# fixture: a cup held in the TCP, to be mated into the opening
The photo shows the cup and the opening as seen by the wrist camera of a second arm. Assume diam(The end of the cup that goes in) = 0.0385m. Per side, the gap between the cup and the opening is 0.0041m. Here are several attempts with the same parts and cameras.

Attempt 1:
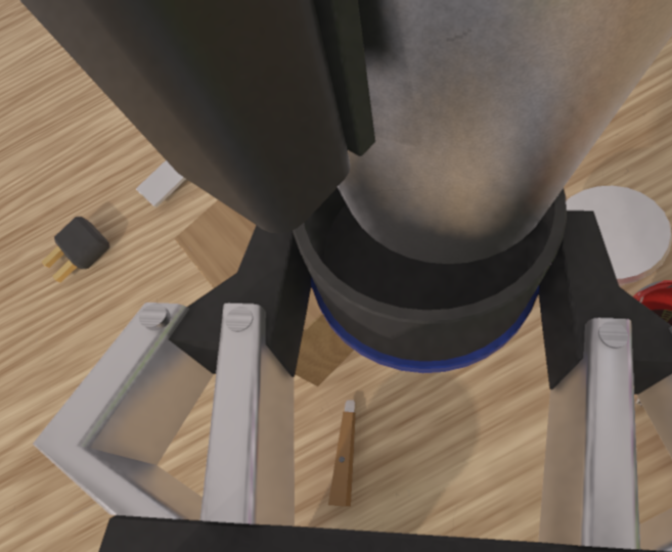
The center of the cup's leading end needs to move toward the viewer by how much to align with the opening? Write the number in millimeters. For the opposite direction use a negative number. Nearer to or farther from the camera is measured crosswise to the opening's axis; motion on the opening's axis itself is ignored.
3.5
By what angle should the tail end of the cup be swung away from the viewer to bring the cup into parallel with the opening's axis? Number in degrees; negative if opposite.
3
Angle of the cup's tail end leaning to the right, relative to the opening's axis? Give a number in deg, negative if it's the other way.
-1
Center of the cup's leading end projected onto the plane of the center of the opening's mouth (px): [445, 179]

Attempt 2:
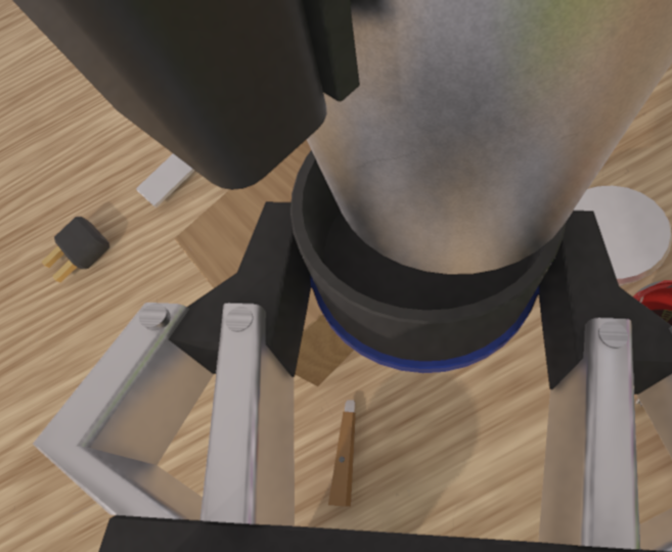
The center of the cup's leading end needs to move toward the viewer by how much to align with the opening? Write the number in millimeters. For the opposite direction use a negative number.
-3.0
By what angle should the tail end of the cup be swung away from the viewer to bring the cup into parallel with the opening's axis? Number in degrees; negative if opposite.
-3
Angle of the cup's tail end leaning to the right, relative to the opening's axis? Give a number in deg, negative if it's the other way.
-2
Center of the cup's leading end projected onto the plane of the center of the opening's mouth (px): [449, 208]

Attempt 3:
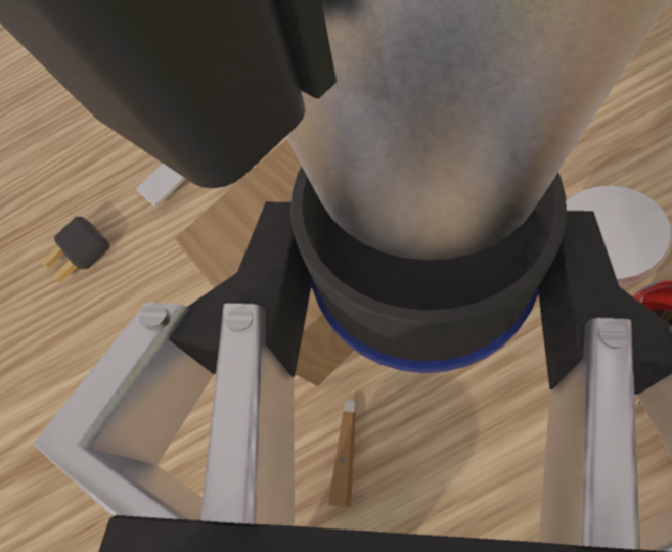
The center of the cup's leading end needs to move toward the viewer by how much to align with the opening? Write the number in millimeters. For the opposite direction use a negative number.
0.0
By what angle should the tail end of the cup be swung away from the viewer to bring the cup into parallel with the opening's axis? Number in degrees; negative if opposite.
0
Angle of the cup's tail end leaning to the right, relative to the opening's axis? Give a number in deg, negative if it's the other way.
0
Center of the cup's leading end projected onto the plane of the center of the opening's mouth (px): [427, 193]

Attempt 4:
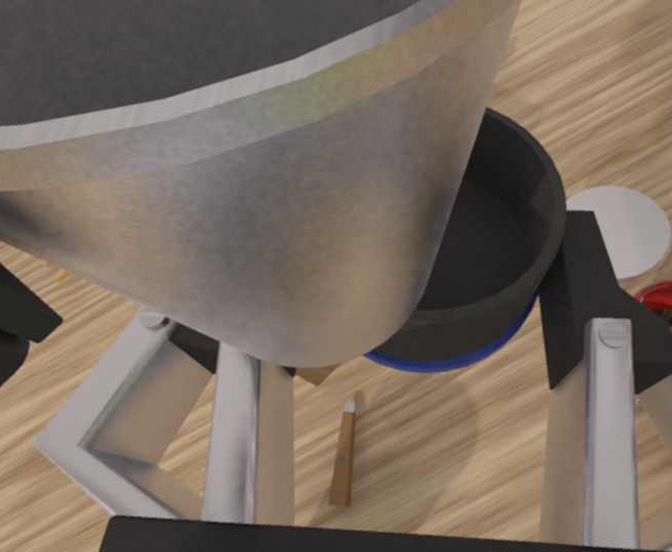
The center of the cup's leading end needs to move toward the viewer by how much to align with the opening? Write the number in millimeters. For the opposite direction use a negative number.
-11.2
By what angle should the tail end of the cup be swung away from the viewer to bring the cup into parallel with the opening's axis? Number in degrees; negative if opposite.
0
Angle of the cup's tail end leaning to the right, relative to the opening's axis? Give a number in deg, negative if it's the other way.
0
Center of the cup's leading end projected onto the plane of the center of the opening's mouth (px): [319, 262]

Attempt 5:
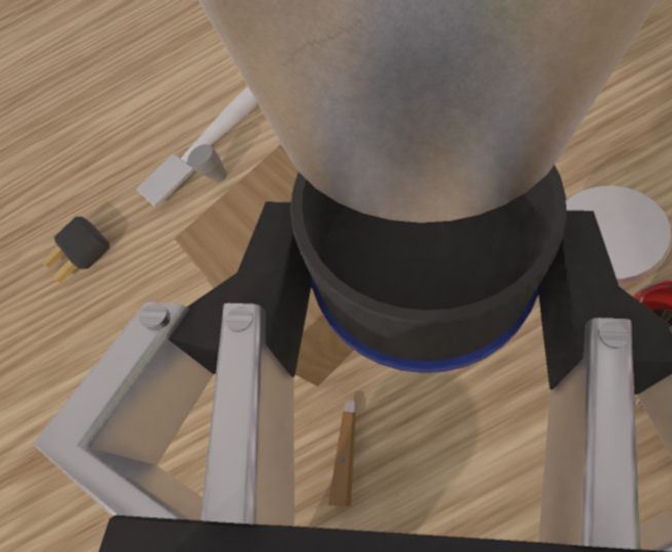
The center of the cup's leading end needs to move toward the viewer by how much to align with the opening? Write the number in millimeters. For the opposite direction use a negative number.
-3.6
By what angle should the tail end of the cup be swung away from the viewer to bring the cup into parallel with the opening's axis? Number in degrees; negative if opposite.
0
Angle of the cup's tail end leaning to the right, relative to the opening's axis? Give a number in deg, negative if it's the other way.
0
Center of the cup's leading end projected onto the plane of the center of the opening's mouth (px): [421, 209]

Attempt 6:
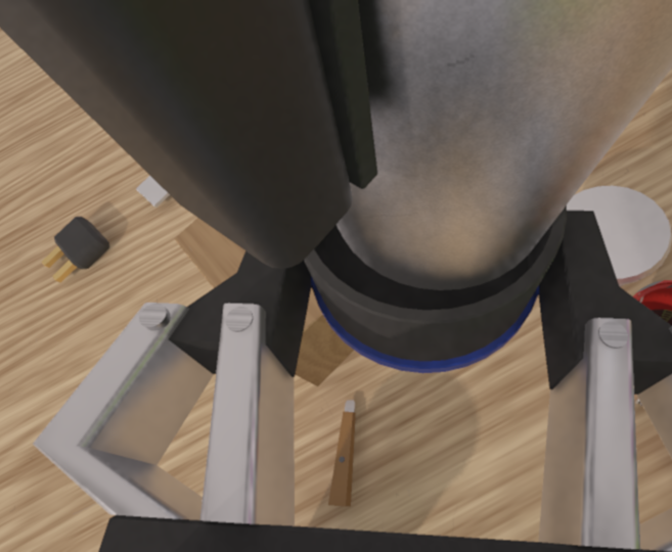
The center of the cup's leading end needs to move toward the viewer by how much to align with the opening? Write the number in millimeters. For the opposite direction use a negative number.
-1.3
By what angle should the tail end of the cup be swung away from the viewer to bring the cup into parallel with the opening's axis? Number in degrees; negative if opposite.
0
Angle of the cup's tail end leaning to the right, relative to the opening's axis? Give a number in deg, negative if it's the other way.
0
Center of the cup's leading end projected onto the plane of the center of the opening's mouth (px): [439, 199]

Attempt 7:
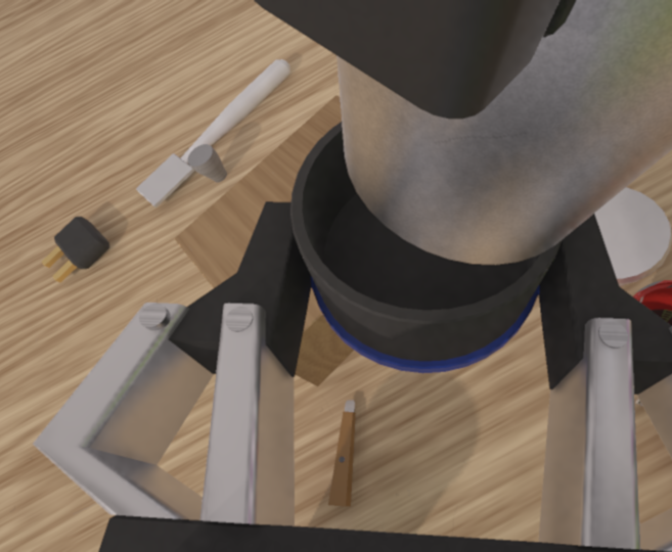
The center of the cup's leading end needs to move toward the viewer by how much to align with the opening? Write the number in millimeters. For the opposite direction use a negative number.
-2.1
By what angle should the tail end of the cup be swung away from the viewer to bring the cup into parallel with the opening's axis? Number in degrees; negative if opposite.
-4
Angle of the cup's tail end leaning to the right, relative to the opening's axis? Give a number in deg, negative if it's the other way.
11
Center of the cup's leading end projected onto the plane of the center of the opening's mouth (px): [460, 205]

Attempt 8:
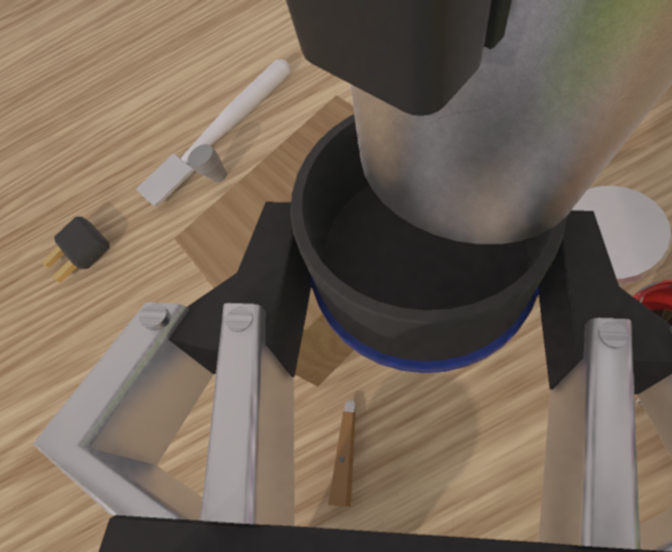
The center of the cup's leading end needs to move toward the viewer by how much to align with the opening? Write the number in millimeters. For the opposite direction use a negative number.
3.6
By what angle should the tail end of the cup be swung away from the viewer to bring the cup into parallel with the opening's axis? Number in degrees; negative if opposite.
-8
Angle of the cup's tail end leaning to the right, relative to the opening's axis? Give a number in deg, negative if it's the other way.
5
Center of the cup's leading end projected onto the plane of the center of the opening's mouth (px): [467, 181]
